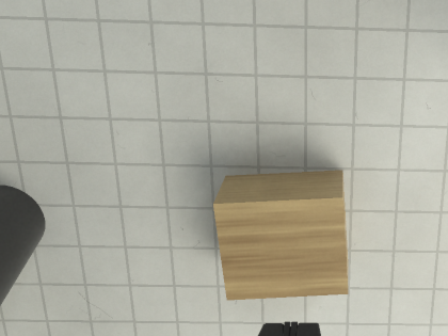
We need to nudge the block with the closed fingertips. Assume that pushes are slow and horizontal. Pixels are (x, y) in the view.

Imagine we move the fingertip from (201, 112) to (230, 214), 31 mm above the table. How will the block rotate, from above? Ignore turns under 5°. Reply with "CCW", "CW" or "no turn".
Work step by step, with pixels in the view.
In the view, it goes mostly down.
The center of mass is at (286, 233). Projected to the push's height, it's at (284, 244).
The push's line passes left of the center of mass.
Pushing down, left of the center of mass, turns it counterclockwise.
Answer: CCW
